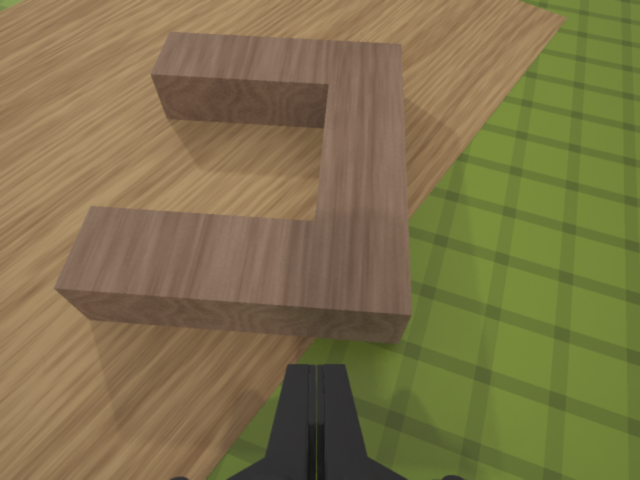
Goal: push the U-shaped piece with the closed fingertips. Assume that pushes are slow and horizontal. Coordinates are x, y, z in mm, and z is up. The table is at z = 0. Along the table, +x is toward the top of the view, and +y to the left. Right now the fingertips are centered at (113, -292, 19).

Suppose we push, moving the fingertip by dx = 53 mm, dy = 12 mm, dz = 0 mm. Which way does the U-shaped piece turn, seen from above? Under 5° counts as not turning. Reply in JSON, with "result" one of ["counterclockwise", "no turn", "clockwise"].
{"result": "no turn"}
